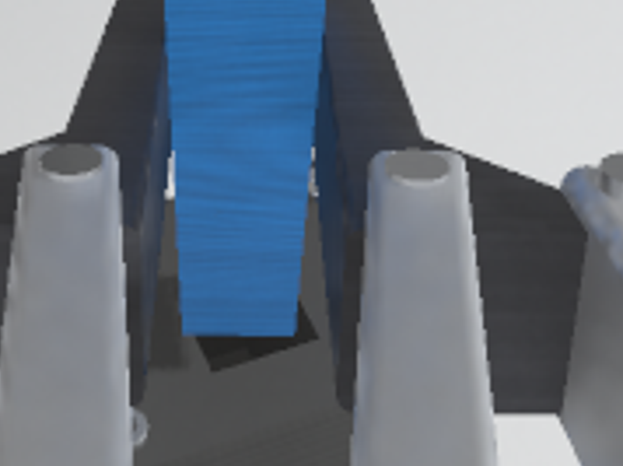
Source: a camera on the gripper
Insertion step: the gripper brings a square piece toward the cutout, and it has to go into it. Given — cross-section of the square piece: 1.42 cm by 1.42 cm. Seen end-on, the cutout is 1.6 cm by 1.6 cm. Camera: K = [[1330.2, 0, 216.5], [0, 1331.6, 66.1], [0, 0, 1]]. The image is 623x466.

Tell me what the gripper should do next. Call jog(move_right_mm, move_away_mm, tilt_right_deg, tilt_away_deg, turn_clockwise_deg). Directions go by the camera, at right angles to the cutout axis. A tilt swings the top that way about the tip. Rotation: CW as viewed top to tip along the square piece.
jog(1.1, 3.4, 5, 8, -24)

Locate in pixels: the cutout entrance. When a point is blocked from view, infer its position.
[242, 307]

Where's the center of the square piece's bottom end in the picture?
[238, 285]

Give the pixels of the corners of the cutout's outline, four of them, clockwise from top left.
[166, 277], [270, 247], [320, 338], [212, 373]

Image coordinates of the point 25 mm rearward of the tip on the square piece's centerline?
[240, 181]

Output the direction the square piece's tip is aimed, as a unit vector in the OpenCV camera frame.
[0.00, 0.61, 0.79]

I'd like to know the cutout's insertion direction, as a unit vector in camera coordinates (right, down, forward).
[-0.12, 0.69, 0.71]

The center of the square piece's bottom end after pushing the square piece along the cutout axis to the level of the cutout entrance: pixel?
[229, 326]
